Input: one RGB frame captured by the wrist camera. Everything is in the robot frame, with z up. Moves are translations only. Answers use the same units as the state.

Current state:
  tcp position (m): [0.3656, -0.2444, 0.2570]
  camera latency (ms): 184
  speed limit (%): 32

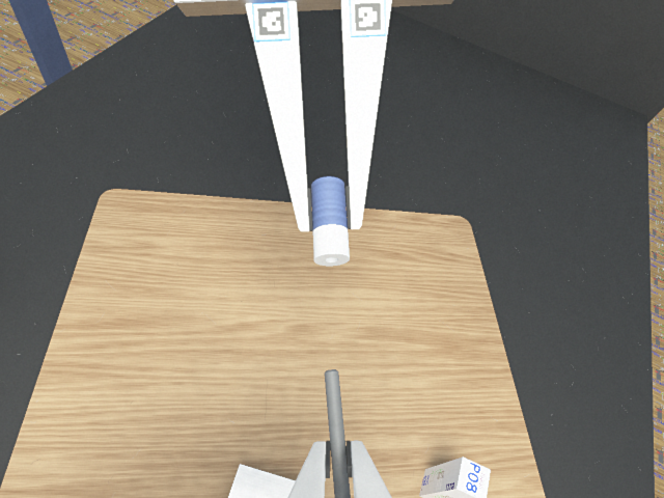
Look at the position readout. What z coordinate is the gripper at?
0.2570

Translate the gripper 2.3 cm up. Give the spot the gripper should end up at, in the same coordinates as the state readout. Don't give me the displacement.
[0.3656, -0.2444, 0.2800]

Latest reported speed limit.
32%
